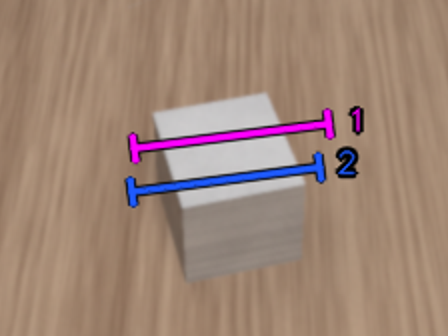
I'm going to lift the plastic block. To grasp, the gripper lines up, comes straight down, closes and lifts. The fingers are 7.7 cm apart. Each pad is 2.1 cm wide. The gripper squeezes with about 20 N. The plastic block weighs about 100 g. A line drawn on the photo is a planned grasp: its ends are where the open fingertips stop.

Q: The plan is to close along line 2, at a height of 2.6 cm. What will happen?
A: It's held firmly, and lifts cleanly.
